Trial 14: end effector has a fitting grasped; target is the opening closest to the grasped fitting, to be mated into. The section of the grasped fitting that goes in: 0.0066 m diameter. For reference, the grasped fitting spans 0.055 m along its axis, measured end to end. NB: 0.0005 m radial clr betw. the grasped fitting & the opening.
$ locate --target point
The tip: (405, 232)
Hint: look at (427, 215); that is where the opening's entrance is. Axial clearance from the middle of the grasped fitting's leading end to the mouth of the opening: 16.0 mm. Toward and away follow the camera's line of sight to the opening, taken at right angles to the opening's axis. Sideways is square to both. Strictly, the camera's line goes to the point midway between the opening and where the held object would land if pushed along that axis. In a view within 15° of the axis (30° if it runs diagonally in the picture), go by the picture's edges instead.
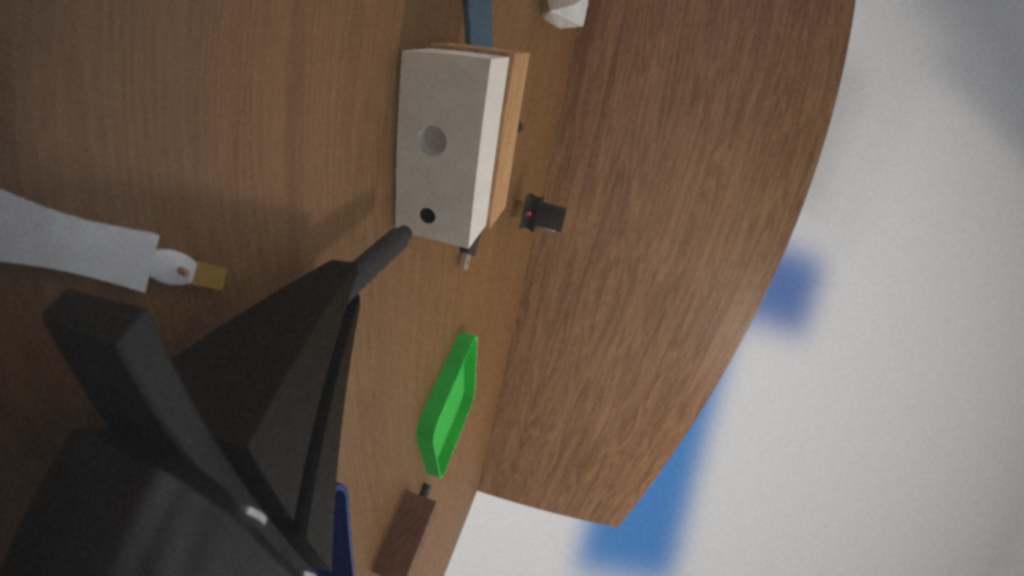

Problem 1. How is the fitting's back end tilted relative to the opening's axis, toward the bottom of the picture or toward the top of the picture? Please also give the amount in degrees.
2° up
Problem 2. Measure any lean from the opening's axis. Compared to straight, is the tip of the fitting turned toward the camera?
No
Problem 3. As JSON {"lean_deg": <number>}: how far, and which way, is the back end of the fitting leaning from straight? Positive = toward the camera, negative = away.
{"lean_deg": 2}
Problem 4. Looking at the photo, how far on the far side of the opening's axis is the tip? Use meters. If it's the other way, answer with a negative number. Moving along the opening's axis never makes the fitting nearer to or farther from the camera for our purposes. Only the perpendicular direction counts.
0.0022
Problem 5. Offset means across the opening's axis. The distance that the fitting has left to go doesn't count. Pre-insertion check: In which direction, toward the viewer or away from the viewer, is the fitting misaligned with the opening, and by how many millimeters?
Away from the viewer, 2.2 mm
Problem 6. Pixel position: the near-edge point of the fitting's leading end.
(410, 227)
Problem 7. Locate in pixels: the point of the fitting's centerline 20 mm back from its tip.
(380, 254)
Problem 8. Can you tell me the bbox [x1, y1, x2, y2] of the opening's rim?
[419, 207, 435, 223]
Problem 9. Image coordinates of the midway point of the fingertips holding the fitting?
(347, 280)
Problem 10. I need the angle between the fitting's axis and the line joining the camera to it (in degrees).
38
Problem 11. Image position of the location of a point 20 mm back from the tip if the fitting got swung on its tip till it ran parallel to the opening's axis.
(380, 256)
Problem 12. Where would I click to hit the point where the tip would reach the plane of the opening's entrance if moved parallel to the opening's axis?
(422, 216)
